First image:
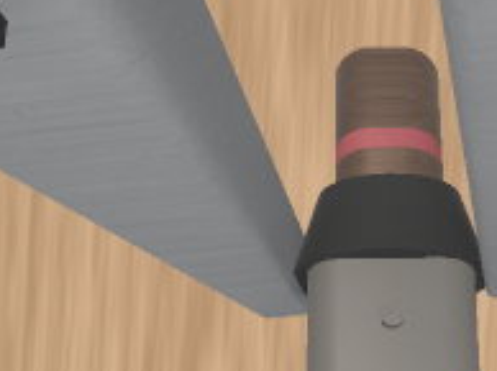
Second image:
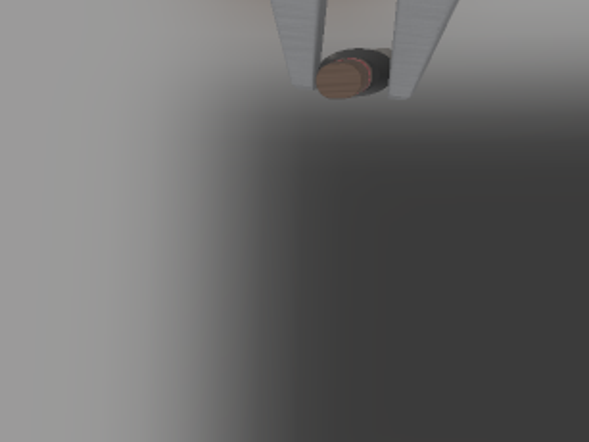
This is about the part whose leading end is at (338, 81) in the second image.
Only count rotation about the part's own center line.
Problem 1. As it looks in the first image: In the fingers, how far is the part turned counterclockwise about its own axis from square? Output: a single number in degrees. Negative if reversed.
-9
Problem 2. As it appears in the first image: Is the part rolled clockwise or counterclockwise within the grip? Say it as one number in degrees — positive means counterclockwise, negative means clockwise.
-9
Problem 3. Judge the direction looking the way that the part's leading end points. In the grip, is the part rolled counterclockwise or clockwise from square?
Clockwise
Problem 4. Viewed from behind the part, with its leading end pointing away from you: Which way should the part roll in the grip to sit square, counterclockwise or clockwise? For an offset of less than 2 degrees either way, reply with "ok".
Counterclockwise
